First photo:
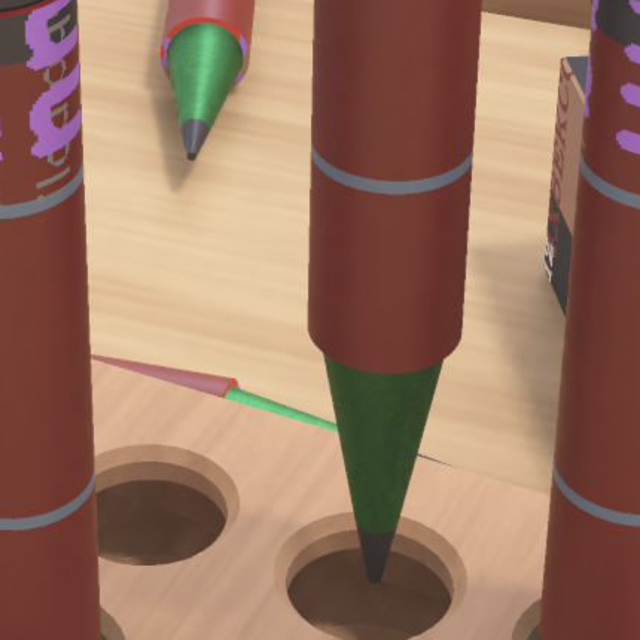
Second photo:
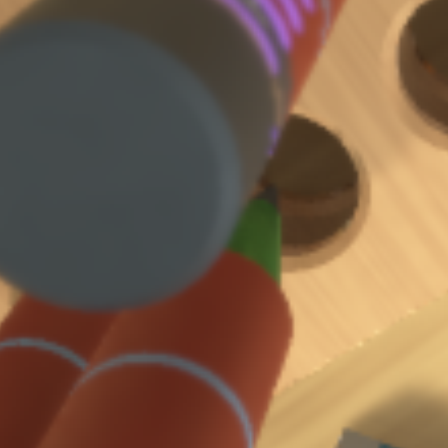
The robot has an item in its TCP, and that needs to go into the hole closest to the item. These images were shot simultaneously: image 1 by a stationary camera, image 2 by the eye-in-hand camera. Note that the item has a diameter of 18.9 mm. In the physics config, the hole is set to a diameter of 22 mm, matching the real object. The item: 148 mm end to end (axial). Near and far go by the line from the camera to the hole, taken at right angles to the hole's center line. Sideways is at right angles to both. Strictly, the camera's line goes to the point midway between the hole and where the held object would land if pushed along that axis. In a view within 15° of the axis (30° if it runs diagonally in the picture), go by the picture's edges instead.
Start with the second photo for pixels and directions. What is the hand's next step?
It's lined up and straight, so slide it straight in.
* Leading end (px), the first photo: [374, 578]
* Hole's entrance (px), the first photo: [369, 574]
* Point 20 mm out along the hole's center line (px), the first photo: [374, 454]
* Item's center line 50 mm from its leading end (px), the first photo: [387, 261]
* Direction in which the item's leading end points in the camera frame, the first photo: [0.01, 0.87, 0.49]
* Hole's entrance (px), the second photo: [279, 190]
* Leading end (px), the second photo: [272, 190]
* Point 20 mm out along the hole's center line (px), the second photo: [253, 249]
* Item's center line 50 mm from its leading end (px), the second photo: [192, 362]
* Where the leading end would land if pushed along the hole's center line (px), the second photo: [272, 190]
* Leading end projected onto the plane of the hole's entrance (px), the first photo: [374, 579]
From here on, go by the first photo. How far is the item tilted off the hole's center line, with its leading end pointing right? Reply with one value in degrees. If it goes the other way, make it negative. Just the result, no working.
0
